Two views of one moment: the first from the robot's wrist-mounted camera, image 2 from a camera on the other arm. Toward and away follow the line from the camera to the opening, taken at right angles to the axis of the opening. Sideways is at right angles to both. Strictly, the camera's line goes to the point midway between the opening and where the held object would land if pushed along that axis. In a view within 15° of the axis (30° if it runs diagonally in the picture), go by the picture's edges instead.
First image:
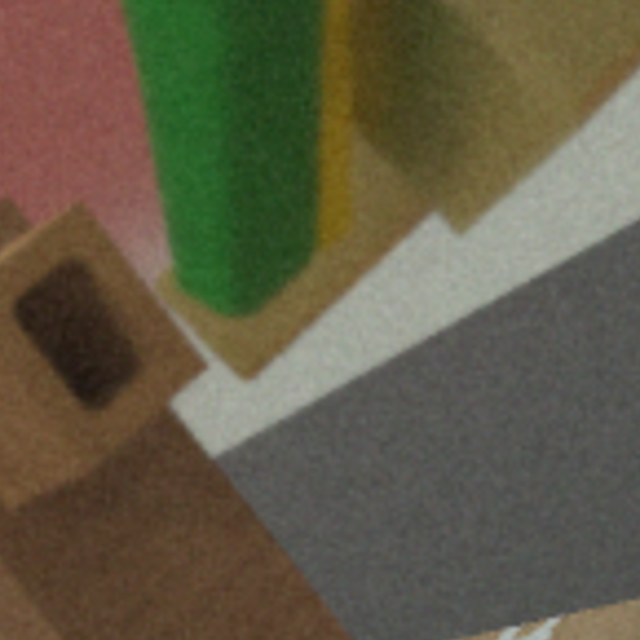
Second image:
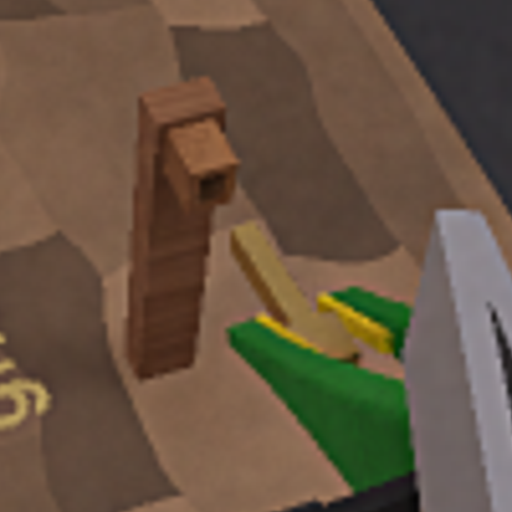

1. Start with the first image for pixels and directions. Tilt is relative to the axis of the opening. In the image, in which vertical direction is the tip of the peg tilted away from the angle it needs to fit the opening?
Down

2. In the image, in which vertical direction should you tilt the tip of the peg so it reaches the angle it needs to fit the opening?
Up

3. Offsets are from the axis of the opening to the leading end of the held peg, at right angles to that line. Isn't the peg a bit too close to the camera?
No

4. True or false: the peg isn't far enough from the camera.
False

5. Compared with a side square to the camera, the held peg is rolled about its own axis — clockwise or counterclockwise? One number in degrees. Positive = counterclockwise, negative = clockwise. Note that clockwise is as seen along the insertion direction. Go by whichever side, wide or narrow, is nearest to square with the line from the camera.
-2
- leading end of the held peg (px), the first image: (228, 307)
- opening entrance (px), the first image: (84, 333)
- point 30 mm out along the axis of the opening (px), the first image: (308, 210)
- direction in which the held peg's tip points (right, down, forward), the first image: [-0.39, 0.41, 0.83]
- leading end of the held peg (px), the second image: (243, 237)
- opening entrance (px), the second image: (212, 188)
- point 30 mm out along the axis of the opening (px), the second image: (268, 295)
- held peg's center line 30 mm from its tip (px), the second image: (304, 333)
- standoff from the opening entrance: 12 mm
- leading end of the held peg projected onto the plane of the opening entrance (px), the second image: (220, 195)
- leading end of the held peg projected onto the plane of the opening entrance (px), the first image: (141, 352)
